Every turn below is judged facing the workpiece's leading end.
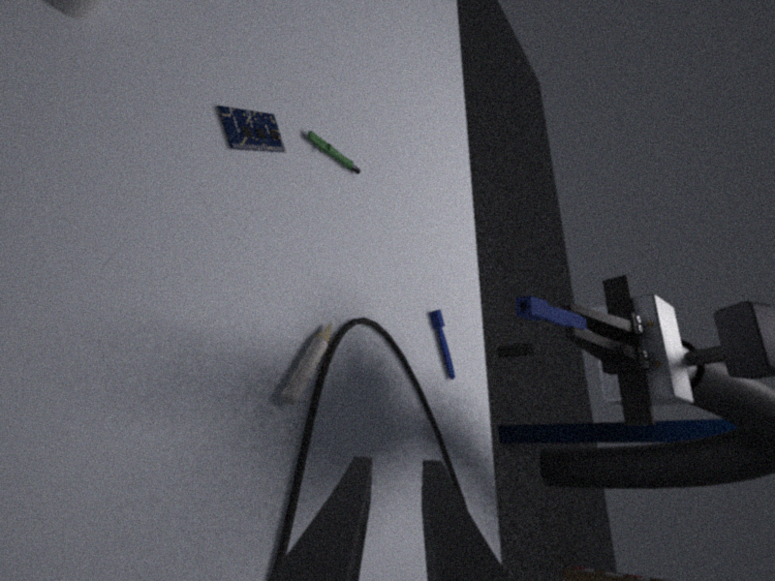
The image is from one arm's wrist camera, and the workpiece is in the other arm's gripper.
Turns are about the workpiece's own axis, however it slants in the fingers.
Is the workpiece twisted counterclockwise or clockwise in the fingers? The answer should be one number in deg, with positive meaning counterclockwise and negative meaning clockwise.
-6
